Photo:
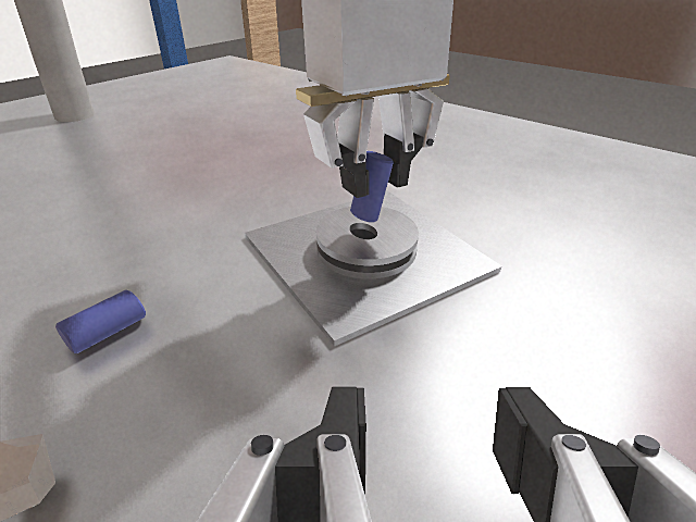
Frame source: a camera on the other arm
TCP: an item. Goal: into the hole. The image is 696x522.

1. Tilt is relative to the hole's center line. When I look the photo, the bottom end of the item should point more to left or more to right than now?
right
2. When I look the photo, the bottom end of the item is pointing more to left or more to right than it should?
left
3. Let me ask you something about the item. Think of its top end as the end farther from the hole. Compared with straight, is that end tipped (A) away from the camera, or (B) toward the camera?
A
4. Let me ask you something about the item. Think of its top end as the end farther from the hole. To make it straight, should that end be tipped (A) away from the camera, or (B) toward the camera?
B
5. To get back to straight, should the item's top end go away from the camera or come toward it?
Toward
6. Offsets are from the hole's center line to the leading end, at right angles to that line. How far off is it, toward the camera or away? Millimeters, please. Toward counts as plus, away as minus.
+5.2 mm
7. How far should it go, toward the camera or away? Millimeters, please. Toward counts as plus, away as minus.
-5.2 mm
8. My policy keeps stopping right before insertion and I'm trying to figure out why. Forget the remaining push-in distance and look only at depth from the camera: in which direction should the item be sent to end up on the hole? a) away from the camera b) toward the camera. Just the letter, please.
a
